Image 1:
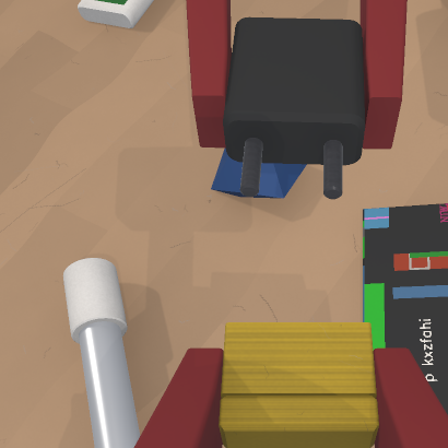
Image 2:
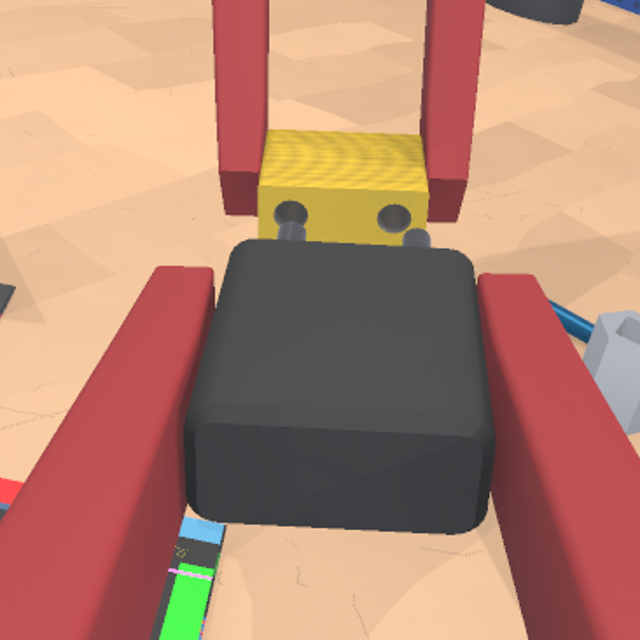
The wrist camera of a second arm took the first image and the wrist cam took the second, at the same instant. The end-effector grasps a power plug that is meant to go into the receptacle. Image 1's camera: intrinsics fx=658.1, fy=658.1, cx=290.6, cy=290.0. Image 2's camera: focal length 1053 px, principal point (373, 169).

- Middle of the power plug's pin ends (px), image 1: (291, 193)
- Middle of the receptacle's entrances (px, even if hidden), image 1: (298, 336)
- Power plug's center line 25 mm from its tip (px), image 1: (294, 115)
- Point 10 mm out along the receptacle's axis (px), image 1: (297, 299)
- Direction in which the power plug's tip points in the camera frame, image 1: [-0.04, 0.85, -0.53]
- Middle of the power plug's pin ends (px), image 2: (354, 235)
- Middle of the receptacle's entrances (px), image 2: (342, 217)
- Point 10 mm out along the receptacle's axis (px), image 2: (342, 246)
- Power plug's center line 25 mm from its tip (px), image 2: (348, 329)
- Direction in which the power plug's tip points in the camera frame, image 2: [0.02, -0.44, 0.90]
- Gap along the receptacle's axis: 29.2 mm
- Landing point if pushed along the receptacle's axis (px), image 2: (354, 147)
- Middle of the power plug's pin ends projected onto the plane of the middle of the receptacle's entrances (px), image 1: (291, 300)
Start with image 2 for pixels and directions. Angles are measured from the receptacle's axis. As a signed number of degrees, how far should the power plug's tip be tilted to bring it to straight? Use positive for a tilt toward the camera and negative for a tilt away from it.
+2.5°
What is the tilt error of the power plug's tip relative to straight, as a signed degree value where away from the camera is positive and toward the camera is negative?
+2.5°
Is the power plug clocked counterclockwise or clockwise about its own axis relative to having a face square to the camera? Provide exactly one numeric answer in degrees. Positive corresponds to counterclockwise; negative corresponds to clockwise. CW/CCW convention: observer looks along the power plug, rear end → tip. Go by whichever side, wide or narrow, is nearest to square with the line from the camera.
1.0
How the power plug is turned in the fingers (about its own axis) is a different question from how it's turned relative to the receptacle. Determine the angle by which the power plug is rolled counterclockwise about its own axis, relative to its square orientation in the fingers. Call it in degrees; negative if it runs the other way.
-0.7
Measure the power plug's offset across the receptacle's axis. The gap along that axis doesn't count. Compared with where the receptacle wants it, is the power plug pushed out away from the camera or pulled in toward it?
Pulled in
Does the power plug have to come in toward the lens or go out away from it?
out
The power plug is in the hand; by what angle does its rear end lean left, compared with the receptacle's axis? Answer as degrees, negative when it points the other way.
2.1
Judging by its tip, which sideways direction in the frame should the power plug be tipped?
Left
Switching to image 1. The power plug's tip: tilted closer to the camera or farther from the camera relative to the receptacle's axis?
Farther
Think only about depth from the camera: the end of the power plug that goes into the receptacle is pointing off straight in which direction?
Away from the camera
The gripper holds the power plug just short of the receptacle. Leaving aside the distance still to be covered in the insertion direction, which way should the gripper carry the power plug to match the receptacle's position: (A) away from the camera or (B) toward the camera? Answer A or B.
A
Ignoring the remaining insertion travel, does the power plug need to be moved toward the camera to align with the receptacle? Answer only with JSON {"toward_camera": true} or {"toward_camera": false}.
{"toward_camera": false}
